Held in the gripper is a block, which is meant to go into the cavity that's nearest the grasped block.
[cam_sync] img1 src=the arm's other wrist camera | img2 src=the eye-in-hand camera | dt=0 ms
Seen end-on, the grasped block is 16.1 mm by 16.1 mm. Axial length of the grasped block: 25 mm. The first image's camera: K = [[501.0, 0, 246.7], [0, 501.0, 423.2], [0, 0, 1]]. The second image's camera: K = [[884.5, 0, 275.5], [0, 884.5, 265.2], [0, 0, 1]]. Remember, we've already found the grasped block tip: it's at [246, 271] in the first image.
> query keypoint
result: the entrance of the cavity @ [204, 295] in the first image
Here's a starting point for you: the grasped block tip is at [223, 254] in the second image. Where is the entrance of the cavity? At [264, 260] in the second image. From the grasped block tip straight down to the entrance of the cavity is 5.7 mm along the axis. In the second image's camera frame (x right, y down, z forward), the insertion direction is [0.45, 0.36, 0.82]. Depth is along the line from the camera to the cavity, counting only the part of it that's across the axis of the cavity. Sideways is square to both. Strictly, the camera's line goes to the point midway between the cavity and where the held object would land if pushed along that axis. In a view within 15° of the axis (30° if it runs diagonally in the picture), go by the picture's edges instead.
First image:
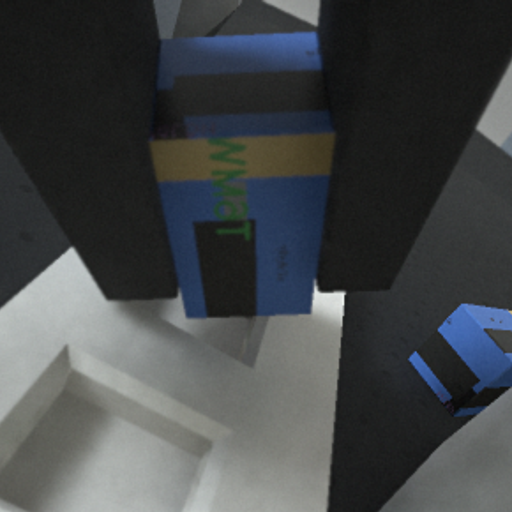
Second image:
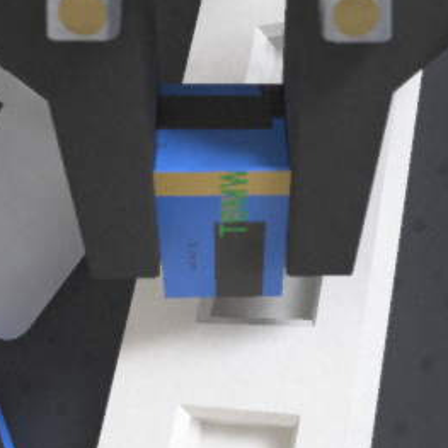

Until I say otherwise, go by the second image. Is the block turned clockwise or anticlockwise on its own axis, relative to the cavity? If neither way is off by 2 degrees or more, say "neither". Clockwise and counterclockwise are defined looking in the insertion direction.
anticlockwise
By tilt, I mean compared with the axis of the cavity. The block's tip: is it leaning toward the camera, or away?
away
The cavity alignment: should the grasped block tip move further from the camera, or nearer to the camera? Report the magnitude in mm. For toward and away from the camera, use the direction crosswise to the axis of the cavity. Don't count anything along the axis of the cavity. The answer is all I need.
nearer, 2.4 mm
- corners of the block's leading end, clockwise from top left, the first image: [189, 232], [301, 227], [310, 315], [186, 320]
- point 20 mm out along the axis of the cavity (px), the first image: [275, 161]
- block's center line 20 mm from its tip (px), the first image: [241, 128]
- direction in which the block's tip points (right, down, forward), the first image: [0.03, 0.46, 0.89]
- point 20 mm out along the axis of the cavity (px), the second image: [193, 204]
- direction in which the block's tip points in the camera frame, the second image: [-0.04, 0.64, 0.77]
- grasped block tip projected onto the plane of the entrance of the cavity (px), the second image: [242, 268]
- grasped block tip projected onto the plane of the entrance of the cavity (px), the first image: [228, 303]
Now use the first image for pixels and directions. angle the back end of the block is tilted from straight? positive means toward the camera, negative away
+24°
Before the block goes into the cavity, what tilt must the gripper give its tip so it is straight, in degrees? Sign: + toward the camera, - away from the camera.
+24°
